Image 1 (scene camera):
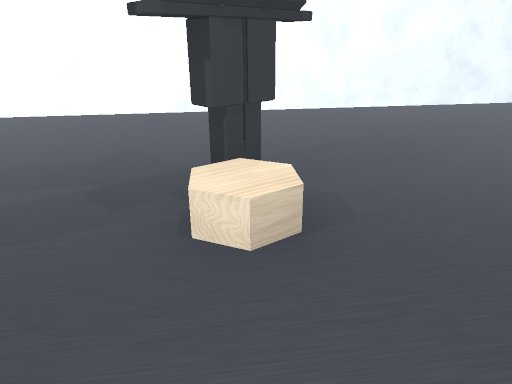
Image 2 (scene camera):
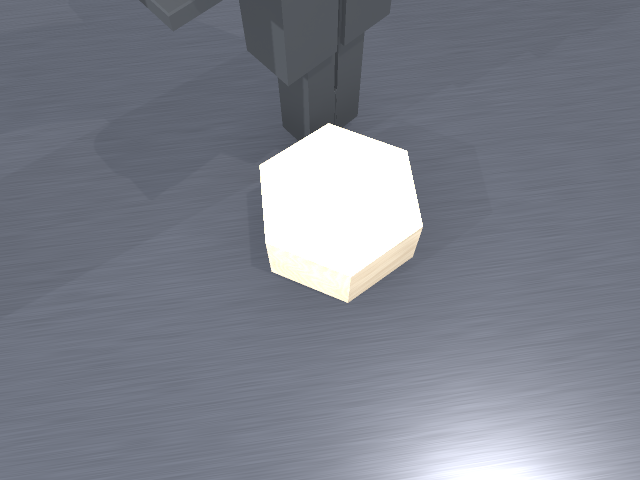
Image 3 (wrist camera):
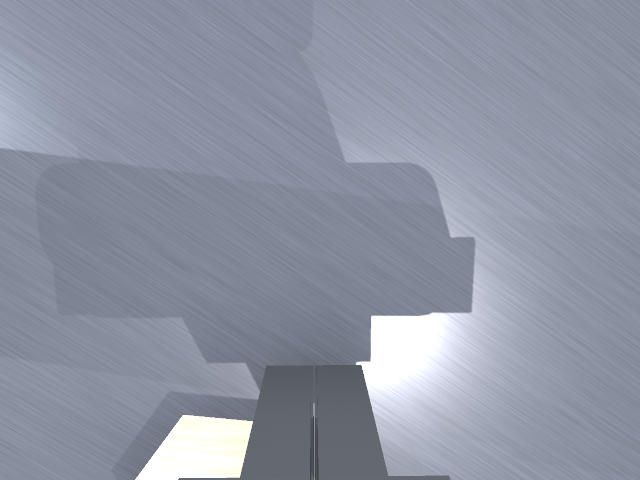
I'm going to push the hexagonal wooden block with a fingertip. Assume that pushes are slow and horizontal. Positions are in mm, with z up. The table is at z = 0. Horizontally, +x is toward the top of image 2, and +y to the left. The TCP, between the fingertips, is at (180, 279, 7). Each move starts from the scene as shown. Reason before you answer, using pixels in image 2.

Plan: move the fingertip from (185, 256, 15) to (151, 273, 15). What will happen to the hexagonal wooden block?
Center of mass: (338, 212)
Path: (371, 102) to (334, 166)
Looking along the push, its line passes 11 mm right of the center of mass.
Pushing on the right turns it counterclockwise.
Answer: It slides, and turns counterclockwise by about 15° (seen from above).

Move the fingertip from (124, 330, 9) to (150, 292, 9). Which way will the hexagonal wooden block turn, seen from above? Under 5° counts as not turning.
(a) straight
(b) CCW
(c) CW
Center of mass: (338, 212)
Path: (196, 231) to (289, 176)
Looking along the push, its line passes 28 mm left of the center of mass.
Pushing on the left turns it clockwise.
Answer: c
